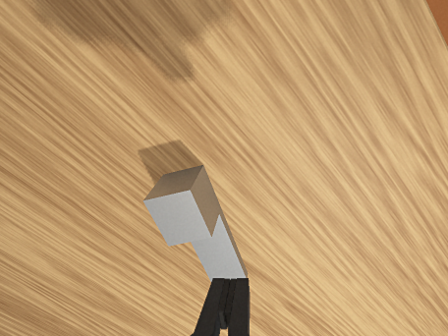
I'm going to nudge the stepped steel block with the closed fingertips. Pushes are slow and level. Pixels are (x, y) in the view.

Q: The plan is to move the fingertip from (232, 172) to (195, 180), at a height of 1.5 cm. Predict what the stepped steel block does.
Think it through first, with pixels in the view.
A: In the view, it goes mostly left.
The center of mass is at (197, 220).
The push's line passes above the center of mass.
Pushing left, above the center of mass, turns it counterclockwise.
Answer: It slides, and turns counterclockwise by about 15° (seen from above).
